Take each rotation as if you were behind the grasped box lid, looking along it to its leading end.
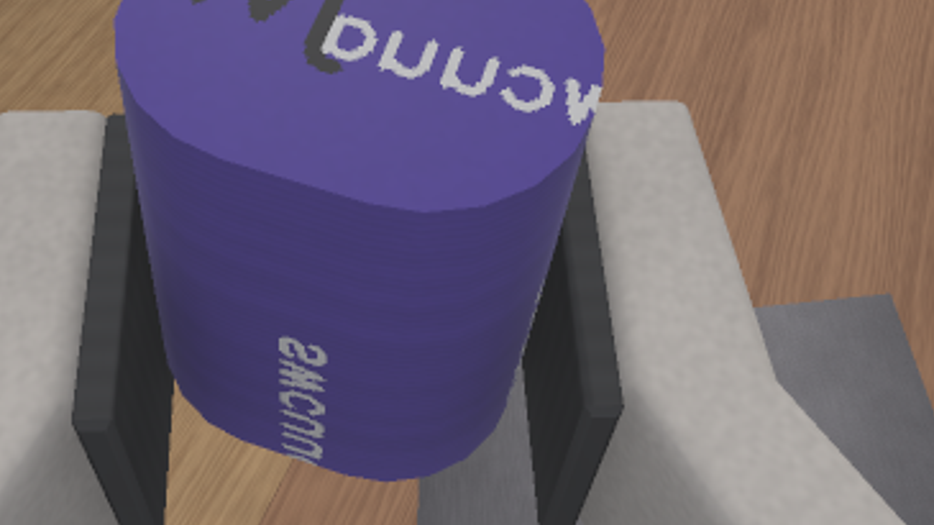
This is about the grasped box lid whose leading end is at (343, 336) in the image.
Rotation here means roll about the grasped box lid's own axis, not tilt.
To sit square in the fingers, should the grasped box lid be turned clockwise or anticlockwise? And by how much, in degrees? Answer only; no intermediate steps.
20° anticlockwise
